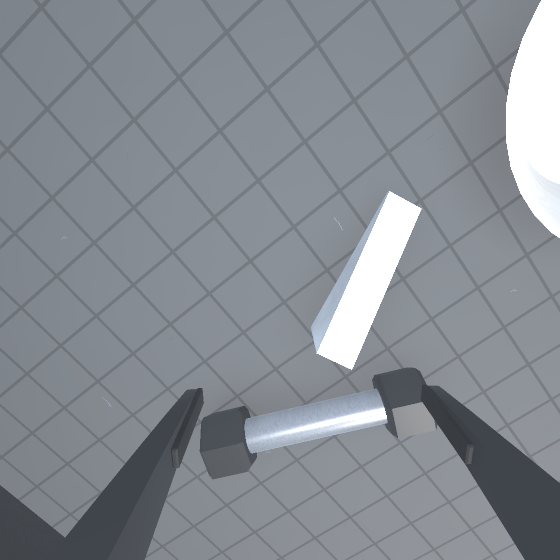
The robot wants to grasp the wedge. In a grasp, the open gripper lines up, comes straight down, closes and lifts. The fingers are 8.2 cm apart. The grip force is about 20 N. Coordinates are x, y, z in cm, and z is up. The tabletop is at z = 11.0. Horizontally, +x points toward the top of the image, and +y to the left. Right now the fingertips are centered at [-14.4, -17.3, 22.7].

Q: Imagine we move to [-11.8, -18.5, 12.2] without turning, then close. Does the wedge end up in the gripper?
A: No

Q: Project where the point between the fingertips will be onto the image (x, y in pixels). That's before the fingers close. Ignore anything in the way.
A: [316, 266]

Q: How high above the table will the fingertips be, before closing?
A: 1.2 cm

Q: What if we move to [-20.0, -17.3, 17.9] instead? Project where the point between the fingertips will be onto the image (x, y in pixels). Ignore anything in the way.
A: [301, 429]

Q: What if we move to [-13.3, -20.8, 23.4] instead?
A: [415, 377]

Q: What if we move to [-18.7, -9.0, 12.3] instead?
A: [183, 360]

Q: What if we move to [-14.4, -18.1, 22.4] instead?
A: [333, 387]

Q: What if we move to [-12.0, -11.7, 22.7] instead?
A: [159, 333]

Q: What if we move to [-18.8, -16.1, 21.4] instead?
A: [280, 461]

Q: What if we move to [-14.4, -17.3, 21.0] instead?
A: [308, 369]
